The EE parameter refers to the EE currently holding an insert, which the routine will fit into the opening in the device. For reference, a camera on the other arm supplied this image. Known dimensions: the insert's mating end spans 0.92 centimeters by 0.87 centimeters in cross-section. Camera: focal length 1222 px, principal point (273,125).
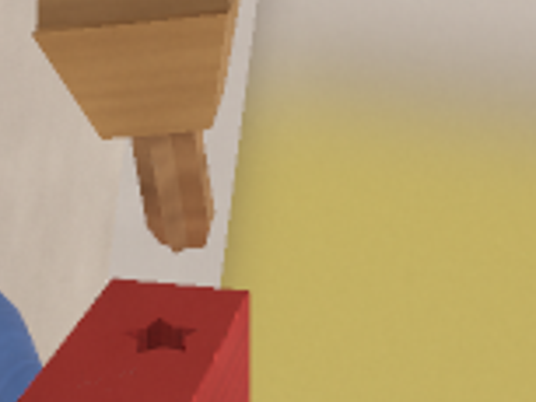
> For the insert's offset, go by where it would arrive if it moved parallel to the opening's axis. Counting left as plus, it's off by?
-3.5 mm
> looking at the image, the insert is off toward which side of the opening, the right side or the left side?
the right side
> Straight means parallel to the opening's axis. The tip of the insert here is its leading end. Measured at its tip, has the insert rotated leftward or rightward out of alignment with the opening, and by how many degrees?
Rightward, 7.7°
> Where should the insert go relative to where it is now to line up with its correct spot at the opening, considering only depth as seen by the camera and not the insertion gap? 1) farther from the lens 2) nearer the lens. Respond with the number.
2
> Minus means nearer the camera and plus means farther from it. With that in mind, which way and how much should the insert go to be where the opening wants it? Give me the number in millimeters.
-11.8 mm
